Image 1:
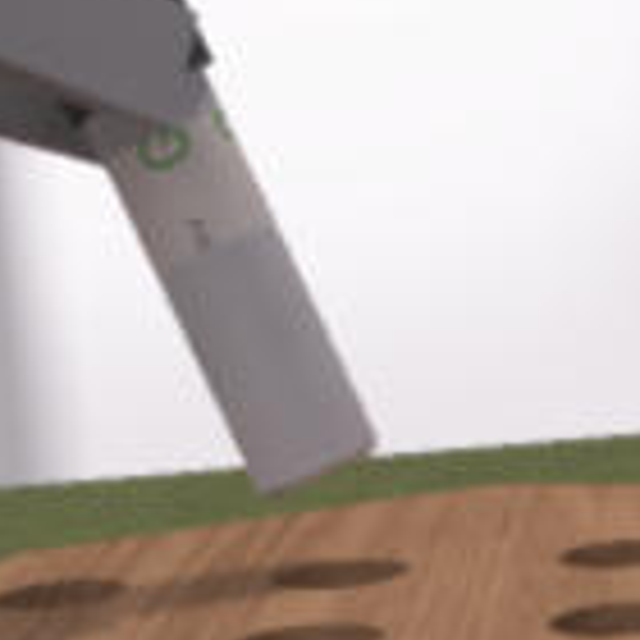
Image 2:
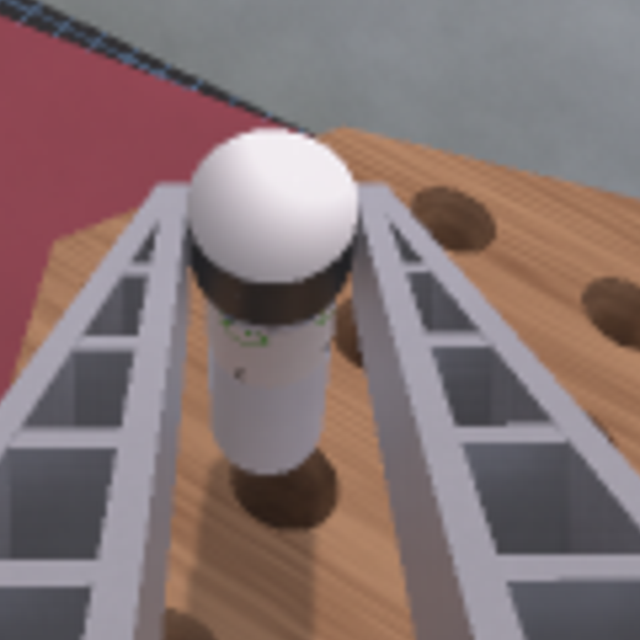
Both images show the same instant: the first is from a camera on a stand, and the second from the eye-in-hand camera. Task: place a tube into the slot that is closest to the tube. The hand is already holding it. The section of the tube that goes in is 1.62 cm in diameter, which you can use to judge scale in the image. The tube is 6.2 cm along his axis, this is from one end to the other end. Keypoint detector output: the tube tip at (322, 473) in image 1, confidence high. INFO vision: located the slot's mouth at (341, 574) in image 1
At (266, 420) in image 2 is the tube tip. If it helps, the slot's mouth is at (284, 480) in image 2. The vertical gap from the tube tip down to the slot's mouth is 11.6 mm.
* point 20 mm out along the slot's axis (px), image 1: (326, 411)
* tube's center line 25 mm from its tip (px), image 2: (268, 344)
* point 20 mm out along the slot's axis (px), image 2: (317, 392)
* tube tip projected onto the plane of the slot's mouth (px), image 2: (248, 470)
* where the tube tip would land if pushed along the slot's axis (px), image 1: (330, 566)
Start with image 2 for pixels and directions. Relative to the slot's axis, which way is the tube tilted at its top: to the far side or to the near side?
near side
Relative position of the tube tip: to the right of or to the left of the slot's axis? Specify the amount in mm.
5.4 mm left
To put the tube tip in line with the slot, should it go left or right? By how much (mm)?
5.4 mm right
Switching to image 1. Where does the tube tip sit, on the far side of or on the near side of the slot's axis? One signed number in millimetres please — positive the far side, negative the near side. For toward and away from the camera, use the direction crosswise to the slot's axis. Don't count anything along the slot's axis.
5.3
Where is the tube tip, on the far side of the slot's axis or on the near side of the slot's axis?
far side
